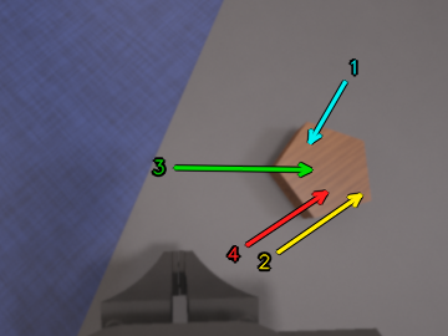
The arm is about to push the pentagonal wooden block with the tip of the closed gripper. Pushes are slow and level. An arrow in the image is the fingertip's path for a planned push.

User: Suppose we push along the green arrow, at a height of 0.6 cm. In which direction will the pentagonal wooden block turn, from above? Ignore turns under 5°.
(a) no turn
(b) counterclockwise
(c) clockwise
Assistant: a
